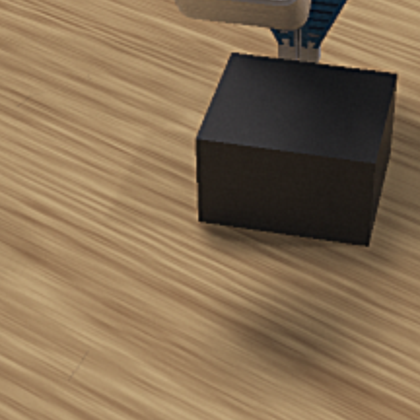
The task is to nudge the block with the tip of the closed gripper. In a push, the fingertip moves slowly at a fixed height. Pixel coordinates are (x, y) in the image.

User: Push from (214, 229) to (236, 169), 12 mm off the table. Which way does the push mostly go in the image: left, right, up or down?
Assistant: up

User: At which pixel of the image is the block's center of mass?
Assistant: (298, 147)

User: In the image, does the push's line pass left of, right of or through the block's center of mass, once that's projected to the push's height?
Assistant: Left of it

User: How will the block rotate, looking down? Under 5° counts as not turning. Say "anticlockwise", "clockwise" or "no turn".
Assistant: clockwise
